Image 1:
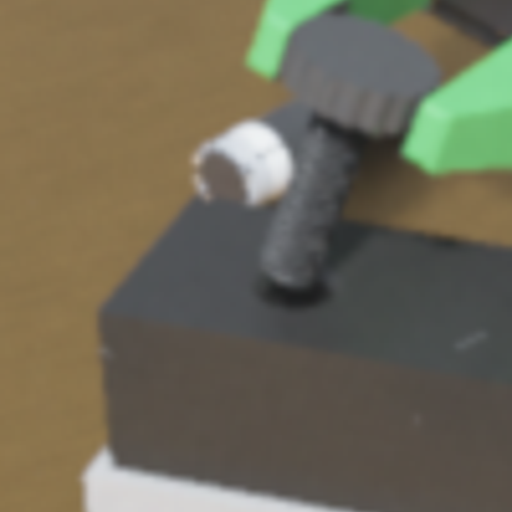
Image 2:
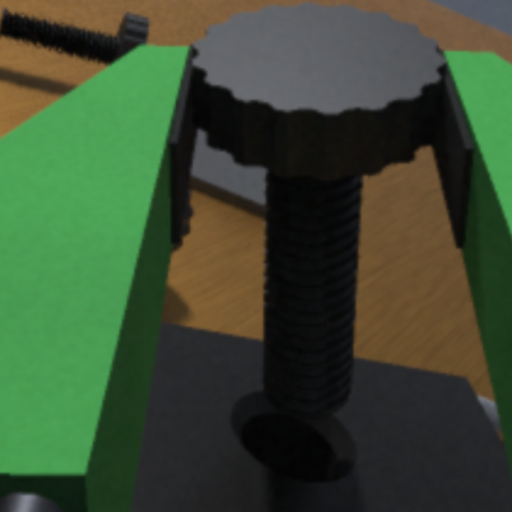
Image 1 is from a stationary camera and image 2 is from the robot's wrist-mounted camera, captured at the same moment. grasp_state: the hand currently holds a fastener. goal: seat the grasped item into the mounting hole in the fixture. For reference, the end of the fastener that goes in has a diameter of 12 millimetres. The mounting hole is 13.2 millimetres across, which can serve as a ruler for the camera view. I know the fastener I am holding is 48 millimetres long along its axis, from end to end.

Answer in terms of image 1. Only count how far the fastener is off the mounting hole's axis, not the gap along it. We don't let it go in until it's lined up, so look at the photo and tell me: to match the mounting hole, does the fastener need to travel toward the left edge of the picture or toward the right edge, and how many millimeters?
Toward the right edge, 2 mm
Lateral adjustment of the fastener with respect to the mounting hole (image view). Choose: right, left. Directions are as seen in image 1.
Right
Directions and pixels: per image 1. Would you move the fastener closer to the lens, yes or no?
No
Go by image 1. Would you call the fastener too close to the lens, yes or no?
Yes
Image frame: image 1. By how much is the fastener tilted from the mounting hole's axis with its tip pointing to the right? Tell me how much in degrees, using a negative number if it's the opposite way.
-19
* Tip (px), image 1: (288, 268)
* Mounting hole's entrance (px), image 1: (297, 285)
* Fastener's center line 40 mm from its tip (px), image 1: (353, 92)
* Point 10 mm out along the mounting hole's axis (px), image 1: (295, 240)
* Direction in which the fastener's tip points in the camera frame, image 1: [-0.33, 0.82, 0.47]
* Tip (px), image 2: (307, 387)
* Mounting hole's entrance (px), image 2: (293, 434)
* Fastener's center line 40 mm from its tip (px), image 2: (316, 117)
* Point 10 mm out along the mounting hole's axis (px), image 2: (318, 367)
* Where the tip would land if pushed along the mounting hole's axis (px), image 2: (294, 421)
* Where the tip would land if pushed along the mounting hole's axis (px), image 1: (289, 291)
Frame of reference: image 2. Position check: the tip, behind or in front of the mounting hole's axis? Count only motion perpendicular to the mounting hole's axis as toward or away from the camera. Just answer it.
Behind
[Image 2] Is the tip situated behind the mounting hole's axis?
Yes
